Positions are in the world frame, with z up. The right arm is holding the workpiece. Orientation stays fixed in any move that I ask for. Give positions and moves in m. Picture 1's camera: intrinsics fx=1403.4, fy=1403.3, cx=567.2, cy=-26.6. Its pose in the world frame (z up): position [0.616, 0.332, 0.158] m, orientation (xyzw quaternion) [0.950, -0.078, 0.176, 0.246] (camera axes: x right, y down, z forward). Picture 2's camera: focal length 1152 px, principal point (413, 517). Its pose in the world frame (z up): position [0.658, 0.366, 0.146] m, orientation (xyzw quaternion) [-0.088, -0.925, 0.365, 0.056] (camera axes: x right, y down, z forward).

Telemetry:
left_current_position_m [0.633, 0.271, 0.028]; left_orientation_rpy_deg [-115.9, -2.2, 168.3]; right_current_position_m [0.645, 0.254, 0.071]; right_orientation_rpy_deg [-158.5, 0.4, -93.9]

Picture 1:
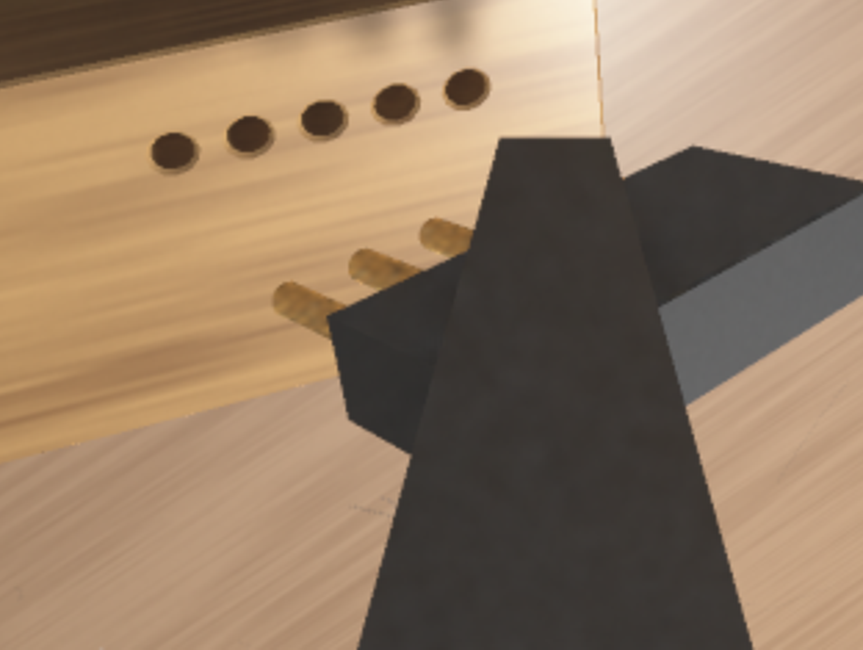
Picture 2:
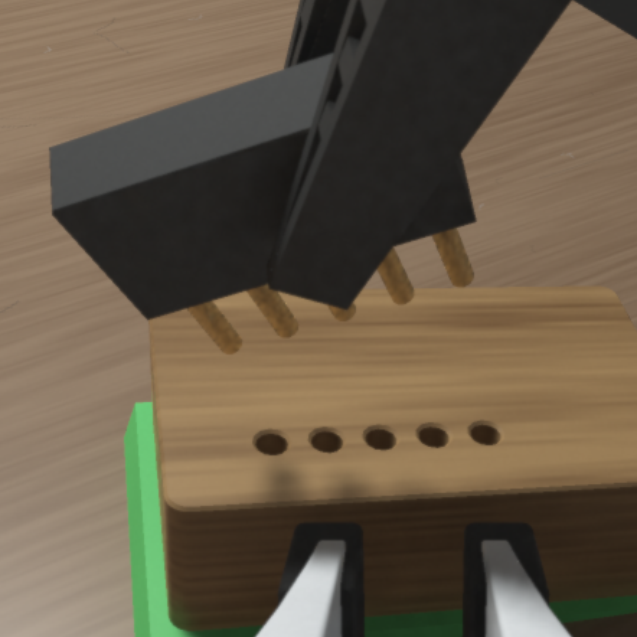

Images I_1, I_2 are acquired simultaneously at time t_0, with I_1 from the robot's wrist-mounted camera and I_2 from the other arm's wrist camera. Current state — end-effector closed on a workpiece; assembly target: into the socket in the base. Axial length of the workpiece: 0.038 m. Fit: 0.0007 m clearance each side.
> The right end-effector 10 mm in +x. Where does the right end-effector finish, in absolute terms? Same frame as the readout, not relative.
[0.655, 0.254, 0.071]

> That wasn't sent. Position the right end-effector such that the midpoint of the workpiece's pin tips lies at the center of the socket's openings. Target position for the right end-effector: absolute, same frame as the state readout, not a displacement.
[0.640, 0.254, 0.048]

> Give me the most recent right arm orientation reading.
[-158.5, 0.4, -93.9]
